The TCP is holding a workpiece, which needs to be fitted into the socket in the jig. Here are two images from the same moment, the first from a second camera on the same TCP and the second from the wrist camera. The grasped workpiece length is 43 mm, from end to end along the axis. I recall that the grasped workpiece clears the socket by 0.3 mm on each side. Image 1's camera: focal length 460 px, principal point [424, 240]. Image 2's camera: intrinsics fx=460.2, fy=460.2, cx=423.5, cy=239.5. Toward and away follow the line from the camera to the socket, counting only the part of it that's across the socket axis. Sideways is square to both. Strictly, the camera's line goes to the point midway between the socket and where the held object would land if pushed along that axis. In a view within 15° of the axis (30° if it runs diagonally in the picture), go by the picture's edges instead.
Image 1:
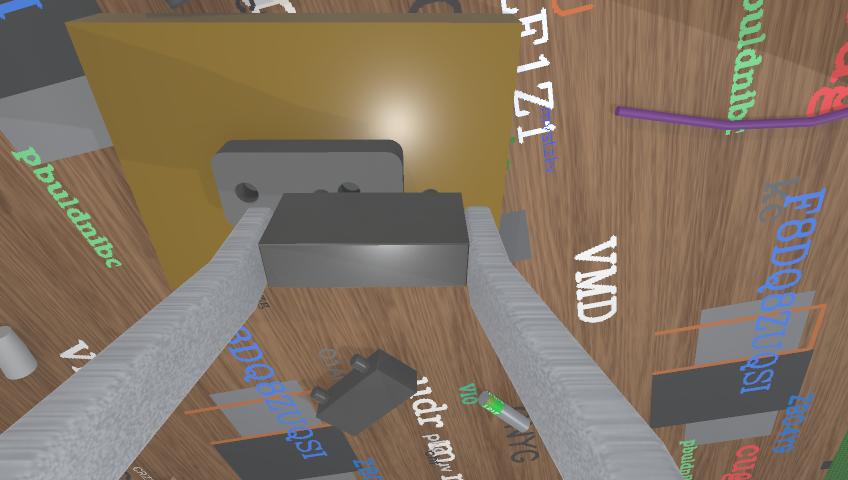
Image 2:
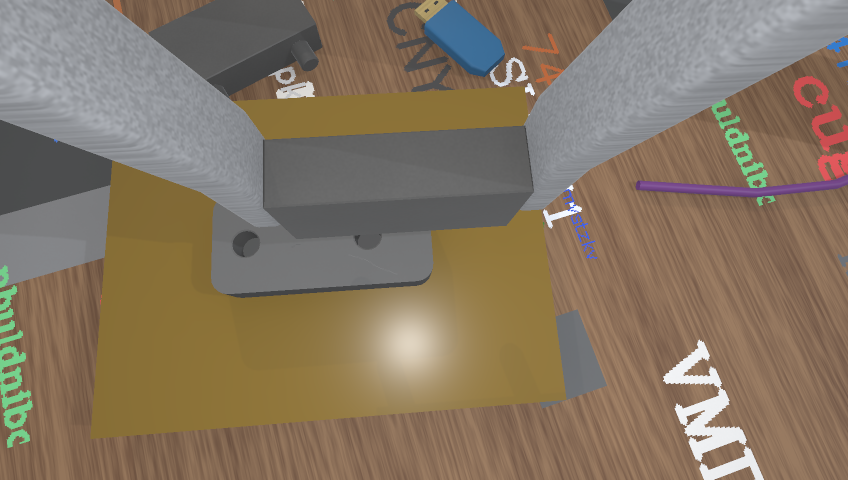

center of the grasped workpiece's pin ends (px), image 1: [376, 198]
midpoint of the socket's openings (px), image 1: [297, 193]
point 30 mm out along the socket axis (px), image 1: [279, 233]
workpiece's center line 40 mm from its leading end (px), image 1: [366, 260]
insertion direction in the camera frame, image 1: [-0.01, -0.56, 0.83]
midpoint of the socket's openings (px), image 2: [306, 239]
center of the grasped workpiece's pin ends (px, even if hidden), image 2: [401, 215]
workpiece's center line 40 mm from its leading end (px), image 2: [398, 170]
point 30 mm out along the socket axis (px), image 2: [283, 216]
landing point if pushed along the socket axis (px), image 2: [401, 223]
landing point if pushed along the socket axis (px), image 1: [378, 185]
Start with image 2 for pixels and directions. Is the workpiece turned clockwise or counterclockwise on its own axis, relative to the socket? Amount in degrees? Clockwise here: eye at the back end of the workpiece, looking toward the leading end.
0°
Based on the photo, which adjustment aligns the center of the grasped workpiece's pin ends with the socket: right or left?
left
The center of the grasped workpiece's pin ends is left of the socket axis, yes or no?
no
